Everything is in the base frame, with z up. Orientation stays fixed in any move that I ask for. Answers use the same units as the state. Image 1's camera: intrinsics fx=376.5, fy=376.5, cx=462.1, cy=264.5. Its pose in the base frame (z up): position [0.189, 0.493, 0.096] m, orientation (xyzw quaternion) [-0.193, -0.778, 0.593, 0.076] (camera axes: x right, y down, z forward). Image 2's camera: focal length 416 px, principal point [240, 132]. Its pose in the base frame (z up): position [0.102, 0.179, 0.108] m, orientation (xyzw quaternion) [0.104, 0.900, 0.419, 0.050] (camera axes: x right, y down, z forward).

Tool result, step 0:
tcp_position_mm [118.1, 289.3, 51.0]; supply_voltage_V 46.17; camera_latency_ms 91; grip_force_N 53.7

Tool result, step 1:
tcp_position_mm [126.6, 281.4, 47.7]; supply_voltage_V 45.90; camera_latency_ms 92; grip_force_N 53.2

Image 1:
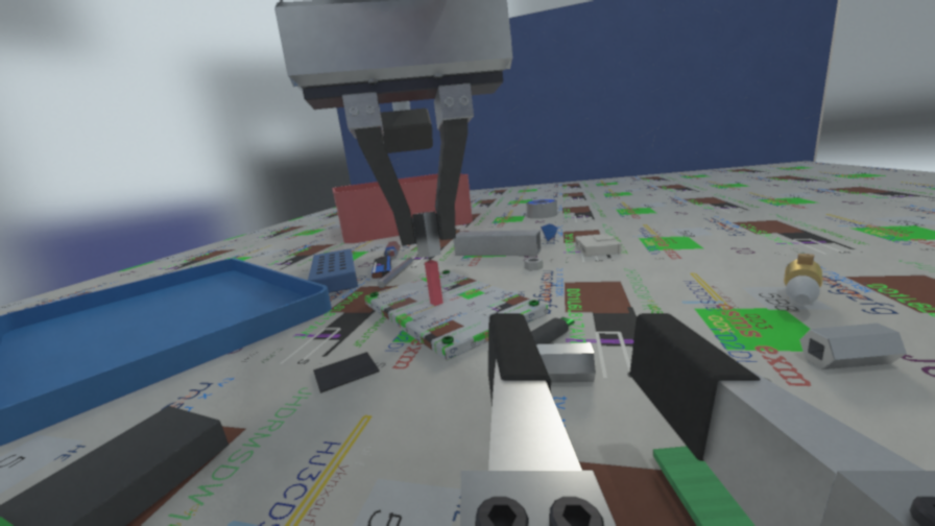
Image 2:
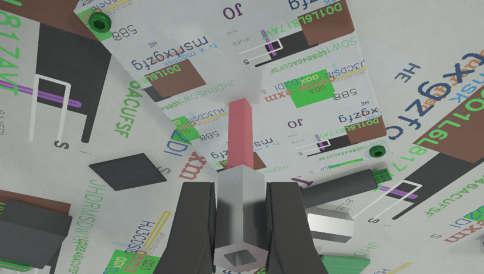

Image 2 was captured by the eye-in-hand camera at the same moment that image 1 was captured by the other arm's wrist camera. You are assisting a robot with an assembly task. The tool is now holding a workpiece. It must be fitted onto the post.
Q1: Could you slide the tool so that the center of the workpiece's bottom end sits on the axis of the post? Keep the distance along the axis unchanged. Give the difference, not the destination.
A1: [0.0, 0.0, 0.0]
